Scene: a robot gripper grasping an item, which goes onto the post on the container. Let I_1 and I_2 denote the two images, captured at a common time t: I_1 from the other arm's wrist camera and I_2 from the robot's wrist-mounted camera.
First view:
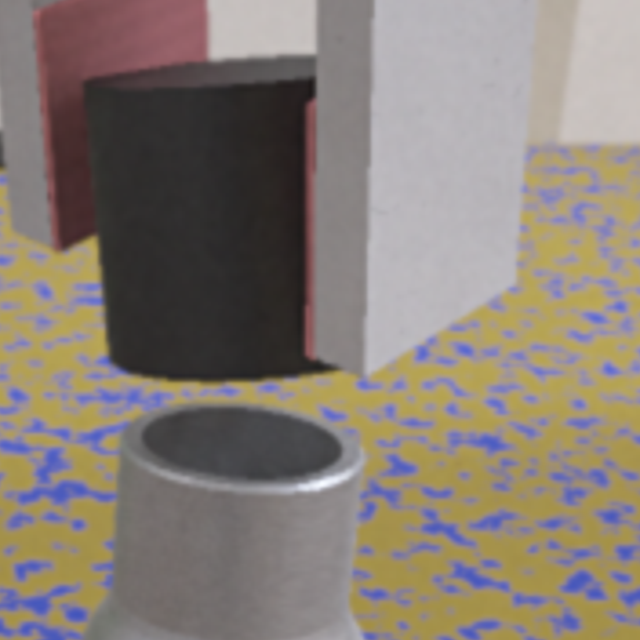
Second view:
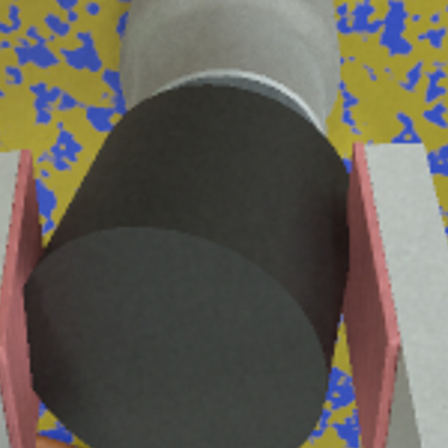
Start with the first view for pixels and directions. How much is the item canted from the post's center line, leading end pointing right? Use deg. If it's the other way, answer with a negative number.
8
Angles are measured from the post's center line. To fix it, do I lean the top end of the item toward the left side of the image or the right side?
Right side
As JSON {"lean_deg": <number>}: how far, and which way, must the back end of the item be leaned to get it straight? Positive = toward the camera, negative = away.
{"lean_deg": 6}
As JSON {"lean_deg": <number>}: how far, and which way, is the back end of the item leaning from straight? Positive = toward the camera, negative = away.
{"lean_deg": -6}
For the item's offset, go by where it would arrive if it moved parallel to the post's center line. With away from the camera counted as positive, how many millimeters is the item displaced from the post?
1 mm
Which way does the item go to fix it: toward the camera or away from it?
Toward the camera, 1 mm.
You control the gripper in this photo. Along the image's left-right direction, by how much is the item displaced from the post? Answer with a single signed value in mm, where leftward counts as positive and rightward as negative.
-1 mm
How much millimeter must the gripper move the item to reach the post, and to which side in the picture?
1 mm to the left
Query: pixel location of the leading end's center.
[258, 348]
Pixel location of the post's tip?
[242, 441]
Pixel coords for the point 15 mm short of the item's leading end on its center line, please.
[248, 189]
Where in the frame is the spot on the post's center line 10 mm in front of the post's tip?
[250, 343]
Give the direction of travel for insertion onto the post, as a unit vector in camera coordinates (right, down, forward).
[-0.07, 0.87, 0.49]
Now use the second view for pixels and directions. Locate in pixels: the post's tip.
[225, 163]
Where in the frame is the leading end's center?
[223, 199]
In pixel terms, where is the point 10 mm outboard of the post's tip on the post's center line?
[222, 212]
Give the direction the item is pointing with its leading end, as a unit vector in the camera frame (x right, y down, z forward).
[0.24, -0.41, 0.88]
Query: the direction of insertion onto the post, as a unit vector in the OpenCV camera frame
[0.06, -0.41, 0.91]
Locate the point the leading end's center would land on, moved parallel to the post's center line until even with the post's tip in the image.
[225, 154]
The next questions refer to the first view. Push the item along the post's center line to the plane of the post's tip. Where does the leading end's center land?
[250, 439]
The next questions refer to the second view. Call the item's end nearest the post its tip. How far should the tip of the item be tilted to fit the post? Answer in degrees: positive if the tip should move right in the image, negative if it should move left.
-10°
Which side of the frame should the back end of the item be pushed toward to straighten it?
Right
